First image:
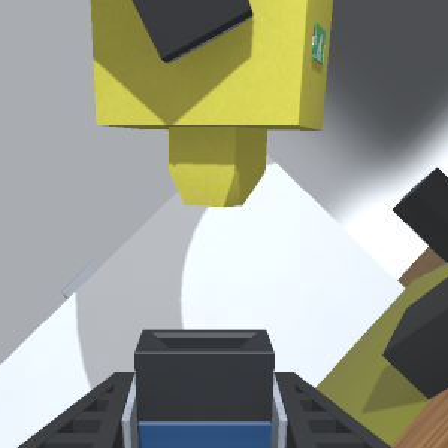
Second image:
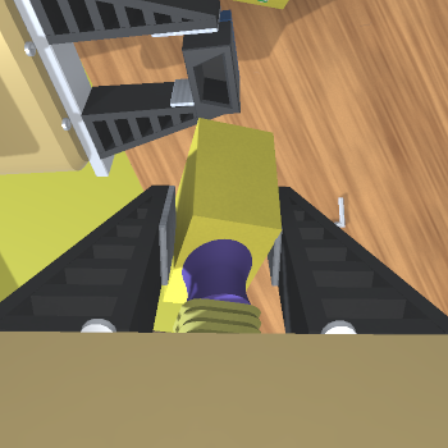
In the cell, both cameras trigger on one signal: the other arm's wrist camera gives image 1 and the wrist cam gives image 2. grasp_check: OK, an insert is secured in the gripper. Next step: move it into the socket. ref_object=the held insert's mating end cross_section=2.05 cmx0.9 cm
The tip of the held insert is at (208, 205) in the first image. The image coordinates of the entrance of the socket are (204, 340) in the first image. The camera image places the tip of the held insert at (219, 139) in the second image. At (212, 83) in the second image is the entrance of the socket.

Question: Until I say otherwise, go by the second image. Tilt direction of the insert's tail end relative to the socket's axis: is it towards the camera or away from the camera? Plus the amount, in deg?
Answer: away, 1 deg

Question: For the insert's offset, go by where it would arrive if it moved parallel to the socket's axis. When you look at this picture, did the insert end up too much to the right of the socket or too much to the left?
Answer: right

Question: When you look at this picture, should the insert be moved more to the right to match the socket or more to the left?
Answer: left

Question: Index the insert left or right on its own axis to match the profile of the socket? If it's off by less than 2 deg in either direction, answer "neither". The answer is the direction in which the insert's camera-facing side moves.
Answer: left

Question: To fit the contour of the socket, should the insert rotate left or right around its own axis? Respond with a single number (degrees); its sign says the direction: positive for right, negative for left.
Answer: -22

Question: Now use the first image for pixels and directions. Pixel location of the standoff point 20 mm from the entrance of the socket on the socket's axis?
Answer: (204, 247)

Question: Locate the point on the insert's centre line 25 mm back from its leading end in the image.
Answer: (212, 67)

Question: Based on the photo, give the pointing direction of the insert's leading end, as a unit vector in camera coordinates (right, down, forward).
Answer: [-0.02, 0.93, 0.36]

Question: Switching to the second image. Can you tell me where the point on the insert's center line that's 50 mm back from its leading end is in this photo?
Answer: (216, 283)

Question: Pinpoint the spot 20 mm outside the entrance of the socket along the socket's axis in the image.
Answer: (211, 121)

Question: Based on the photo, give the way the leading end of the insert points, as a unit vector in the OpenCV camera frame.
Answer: [0.00, -0.75, 0.67]

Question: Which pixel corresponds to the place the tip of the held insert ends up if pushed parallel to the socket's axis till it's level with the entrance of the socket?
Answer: (220, 85)

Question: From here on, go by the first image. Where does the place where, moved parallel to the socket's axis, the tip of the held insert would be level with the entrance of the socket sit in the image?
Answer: (208, 336)
